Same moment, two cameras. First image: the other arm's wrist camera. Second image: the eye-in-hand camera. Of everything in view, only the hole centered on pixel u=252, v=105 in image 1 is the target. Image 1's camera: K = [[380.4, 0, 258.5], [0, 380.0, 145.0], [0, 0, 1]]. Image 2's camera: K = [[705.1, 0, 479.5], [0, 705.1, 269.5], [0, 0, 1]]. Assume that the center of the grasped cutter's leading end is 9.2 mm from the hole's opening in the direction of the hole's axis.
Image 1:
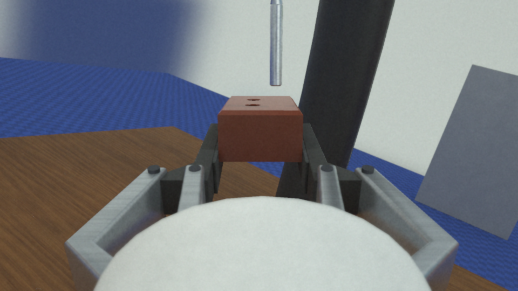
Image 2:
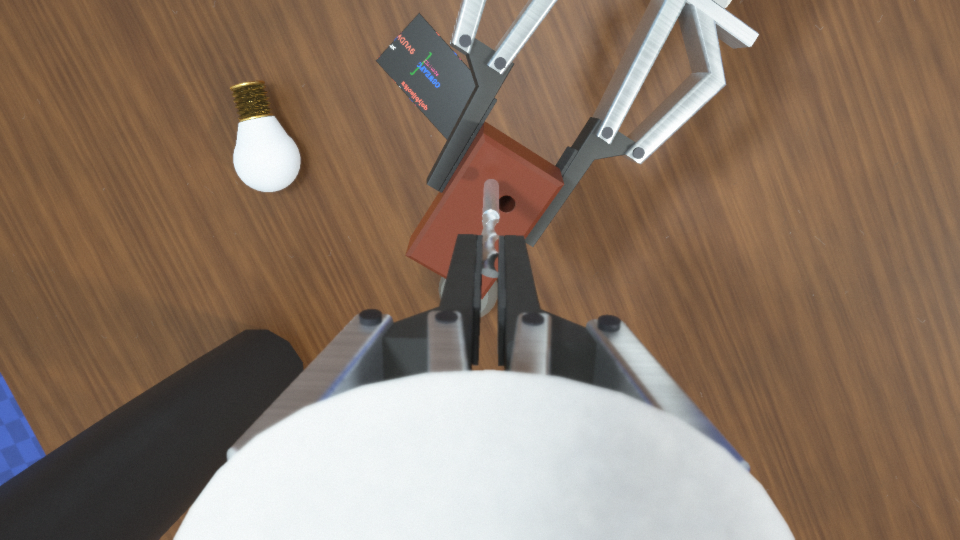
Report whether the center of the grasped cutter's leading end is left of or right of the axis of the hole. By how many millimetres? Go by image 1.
right, 10 mm
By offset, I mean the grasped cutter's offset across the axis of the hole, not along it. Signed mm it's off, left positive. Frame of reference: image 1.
-10 mm
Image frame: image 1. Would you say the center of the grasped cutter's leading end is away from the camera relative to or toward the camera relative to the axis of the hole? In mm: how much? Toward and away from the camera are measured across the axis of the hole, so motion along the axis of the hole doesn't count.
toward, 6 mm
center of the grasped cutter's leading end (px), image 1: (275, 85)
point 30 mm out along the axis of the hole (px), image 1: (252, 36)
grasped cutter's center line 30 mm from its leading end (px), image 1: (276, 13)
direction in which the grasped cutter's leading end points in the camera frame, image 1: [0.00, 0.97, 0.24]
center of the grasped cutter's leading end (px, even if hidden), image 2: (491, 185)
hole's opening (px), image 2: (506, 204)
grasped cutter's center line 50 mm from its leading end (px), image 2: (490, 238)
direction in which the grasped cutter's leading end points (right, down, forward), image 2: [0.02, -0.41, 0.91]
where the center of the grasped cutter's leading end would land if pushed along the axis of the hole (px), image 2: (491, 177)
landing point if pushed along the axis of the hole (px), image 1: (275, 106)
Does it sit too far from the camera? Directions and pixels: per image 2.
No.
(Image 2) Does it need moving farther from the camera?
Yes.
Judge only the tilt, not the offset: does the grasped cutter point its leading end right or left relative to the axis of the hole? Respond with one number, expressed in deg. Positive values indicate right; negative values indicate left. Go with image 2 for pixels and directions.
0
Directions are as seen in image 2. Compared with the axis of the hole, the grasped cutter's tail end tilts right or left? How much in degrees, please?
0 degrees
